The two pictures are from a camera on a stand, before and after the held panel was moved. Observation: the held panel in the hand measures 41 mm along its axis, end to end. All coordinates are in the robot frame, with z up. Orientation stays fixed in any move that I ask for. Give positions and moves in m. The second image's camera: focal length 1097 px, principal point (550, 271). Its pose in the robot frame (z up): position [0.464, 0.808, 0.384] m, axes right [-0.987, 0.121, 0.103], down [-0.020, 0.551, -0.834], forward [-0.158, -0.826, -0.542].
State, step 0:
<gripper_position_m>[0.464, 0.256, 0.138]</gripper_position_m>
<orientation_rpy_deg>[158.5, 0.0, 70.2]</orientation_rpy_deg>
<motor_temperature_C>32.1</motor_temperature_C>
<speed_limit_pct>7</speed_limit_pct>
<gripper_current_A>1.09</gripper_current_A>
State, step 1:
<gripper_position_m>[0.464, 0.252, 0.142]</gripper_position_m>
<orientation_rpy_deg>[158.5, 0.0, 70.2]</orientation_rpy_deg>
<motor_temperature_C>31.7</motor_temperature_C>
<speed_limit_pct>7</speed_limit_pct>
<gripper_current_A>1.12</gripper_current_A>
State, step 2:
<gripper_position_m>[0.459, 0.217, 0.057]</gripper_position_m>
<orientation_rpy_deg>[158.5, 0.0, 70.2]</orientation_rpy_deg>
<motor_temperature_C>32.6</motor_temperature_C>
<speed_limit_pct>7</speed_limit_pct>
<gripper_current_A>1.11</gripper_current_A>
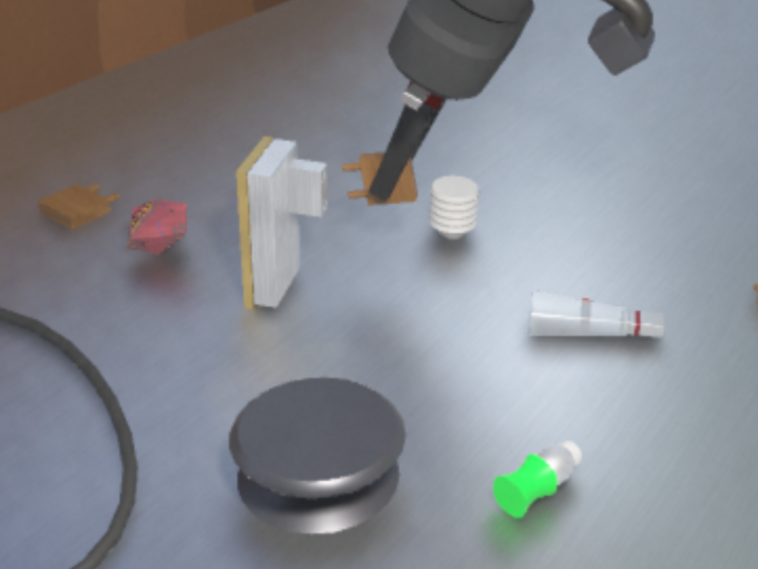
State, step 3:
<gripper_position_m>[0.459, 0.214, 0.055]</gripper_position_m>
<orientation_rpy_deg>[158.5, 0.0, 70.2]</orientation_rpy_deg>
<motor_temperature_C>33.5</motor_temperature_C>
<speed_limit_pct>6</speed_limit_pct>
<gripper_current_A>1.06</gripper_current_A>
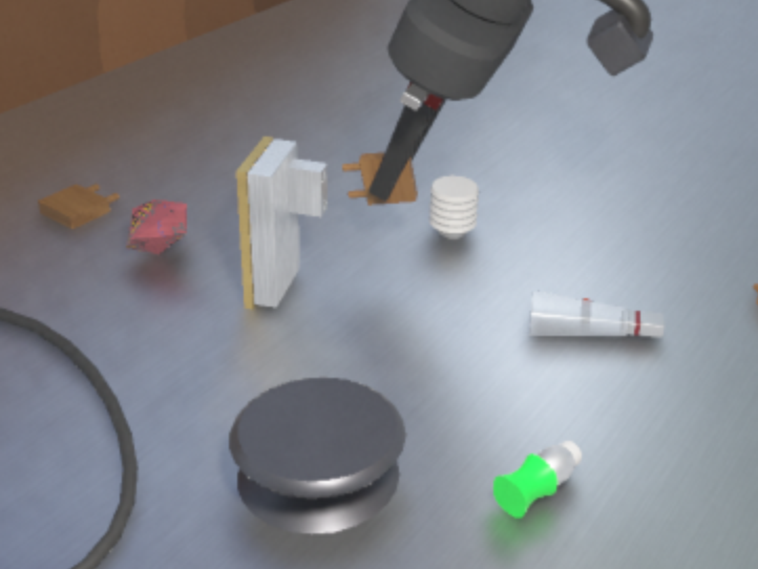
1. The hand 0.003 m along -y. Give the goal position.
[0.459, 0.211, 0.055]
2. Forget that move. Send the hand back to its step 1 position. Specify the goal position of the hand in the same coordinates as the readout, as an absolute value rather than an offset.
[0.464, 0.252, 0.142]
